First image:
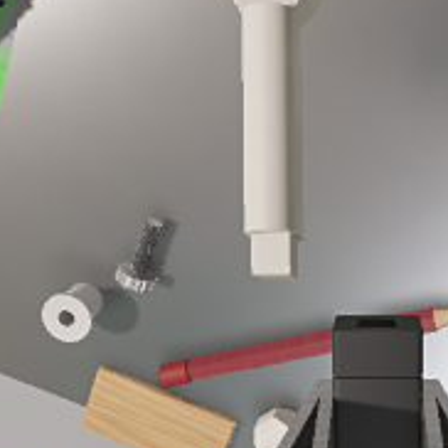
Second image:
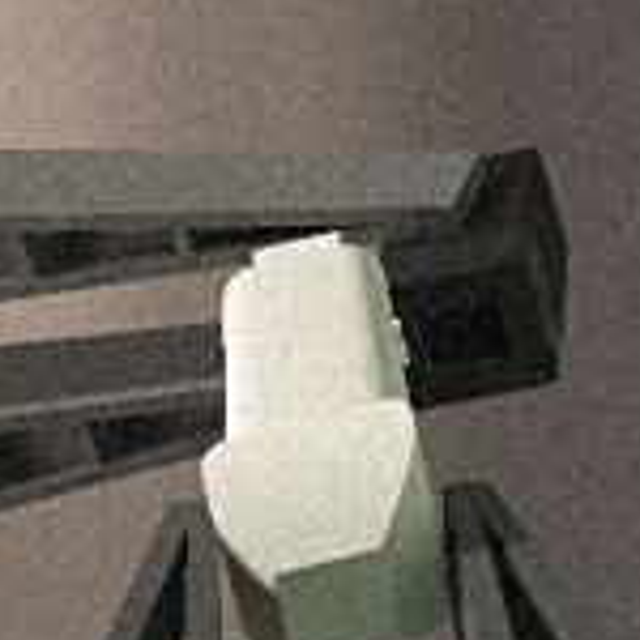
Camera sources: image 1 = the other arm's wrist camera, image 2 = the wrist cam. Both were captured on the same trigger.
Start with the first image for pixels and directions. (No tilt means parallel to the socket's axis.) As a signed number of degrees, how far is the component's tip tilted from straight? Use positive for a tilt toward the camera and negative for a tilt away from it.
+12°
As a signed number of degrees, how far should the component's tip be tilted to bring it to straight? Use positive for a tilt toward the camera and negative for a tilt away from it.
-12°
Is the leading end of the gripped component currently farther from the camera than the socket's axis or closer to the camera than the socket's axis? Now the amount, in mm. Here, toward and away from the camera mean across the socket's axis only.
Closer, 9.2 mm
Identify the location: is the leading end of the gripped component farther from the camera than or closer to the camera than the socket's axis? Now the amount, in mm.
Closer, 9.2 mm
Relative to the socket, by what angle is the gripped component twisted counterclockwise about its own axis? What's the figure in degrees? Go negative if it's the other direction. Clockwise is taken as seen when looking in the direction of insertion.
-4
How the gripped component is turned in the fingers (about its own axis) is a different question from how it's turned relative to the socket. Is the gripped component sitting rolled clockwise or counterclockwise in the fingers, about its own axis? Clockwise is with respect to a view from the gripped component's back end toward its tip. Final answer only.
Counterclockwise
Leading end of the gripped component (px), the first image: (275, 277)
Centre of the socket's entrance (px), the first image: (377, 322)
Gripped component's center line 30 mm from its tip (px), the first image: (273, 47)
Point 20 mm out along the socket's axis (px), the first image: (377, 178)
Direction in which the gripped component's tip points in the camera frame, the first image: [0.01, 1.00, 0.01]
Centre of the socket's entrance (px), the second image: (463, 337)
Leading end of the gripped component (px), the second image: (302, 266)
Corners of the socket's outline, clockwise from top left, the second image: (415, 319), (496, 303), (512, 354), (430, 371)
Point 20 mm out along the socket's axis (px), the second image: (442, 463)
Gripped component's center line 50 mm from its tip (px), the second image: (336, 597)
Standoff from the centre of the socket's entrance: 7.6 mm
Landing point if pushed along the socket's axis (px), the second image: (315, 225)
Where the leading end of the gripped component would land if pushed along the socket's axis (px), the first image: (276, 334)
